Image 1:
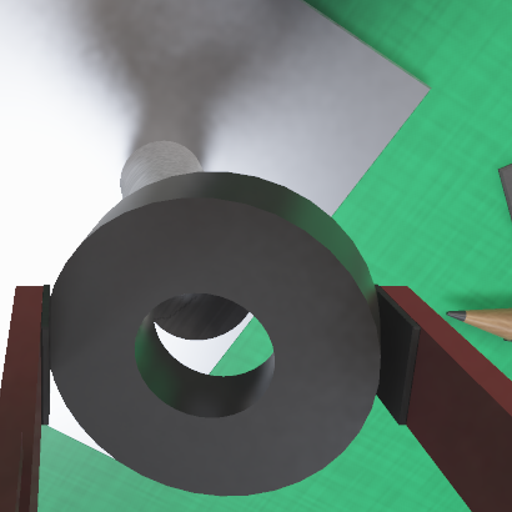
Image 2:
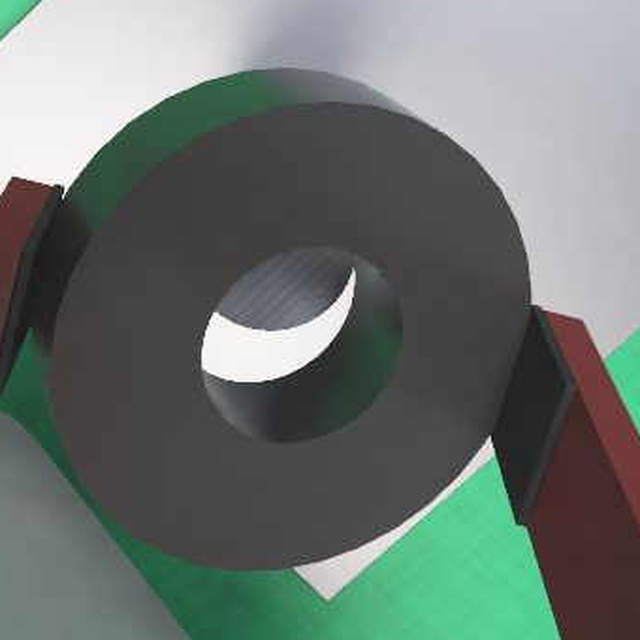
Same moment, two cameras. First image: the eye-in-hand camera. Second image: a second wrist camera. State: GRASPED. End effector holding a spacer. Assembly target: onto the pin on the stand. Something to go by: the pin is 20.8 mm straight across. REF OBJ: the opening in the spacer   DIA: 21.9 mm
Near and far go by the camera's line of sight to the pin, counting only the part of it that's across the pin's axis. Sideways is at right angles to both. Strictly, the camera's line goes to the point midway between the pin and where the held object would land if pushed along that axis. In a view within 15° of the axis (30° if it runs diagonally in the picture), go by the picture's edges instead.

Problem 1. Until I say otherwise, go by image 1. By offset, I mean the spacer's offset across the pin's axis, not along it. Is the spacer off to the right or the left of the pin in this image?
The right
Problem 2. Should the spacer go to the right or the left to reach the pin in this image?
The left
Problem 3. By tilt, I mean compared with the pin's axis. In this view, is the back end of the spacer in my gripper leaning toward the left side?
Yes
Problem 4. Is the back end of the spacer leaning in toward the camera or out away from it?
toward
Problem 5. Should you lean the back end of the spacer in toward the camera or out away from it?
away
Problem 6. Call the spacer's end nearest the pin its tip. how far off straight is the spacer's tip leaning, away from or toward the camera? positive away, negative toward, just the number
+7°
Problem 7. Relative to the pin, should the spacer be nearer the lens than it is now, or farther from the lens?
Farther
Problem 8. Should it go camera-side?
No.
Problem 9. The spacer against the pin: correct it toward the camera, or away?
away
